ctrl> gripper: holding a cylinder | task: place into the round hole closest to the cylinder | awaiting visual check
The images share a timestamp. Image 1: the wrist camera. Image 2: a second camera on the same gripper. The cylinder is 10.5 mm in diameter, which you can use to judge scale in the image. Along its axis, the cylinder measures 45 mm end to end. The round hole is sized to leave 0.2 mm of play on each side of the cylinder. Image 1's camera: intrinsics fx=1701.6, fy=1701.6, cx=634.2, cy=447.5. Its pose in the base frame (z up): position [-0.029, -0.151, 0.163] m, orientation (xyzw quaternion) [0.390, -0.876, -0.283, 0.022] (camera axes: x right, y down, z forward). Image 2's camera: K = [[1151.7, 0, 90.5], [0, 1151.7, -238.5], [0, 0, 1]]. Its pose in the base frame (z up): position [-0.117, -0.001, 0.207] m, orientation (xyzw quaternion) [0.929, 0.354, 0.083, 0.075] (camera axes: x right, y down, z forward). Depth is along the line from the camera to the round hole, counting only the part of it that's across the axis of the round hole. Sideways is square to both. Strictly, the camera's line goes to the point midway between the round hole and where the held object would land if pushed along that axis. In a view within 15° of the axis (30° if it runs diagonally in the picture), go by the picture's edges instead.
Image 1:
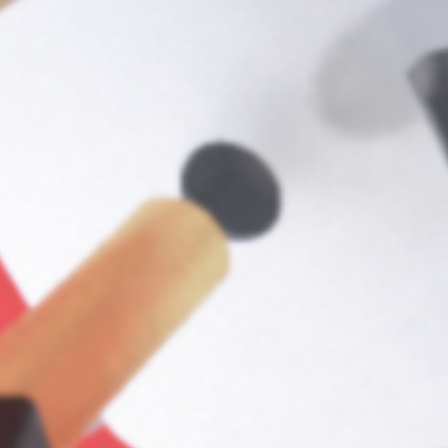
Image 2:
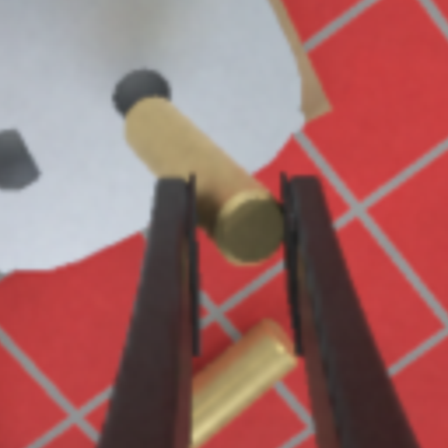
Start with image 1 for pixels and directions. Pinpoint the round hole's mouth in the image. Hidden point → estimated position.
(230, 192)

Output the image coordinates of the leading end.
(187, 238)

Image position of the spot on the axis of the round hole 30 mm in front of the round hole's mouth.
(94, 329)

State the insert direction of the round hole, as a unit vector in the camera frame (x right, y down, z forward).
[0.18, -0.51, 0.84]

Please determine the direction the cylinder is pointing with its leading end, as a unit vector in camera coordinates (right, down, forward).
[0.35, -0.63, 0.70]

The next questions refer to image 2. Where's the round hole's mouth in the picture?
(142, 96)

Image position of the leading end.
(151, 125)

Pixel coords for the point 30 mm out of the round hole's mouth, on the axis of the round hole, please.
(170, 189)

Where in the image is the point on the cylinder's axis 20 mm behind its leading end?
(191, 166)

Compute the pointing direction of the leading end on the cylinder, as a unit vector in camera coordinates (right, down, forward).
[-0.26, -0.01, 0.97]

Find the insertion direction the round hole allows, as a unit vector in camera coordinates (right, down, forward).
[-0.10, -0.20, 0.97]

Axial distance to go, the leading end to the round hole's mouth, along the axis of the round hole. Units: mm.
11 mm

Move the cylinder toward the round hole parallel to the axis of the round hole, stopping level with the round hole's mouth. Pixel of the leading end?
(142, 95)

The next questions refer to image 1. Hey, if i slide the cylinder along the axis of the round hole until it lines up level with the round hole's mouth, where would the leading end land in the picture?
(230, 194)

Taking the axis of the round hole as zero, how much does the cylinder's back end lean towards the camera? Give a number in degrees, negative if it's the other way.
-14

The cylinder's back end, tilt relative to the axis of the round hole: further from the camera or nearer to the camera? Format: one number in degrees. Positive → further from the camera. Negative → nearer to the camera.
14
